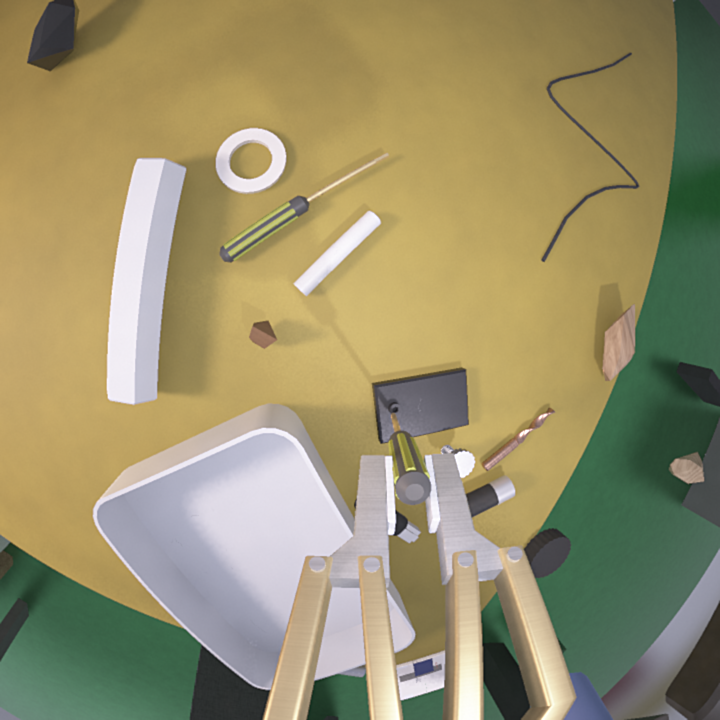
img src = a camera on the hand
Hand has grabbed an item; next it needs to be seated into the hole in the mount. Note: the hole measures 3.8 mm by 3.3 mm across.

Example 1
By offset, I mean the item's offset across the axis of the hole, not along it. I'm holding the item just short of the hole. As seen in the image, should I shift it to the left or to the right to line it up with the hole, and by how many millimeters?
To the right, 1.8 mm

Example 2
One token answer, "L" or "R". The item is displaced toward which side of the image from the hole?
L

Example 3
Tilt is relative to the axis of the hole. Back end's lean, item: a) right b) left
b

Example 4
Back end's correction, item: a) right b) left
a

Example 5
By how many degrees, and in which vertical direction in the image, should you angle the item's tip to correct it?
6.8° up

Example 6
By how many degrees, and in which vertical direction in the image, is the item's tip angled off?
6.8° down

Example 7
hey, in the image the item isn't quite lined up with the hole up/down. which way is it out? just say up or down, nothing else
down
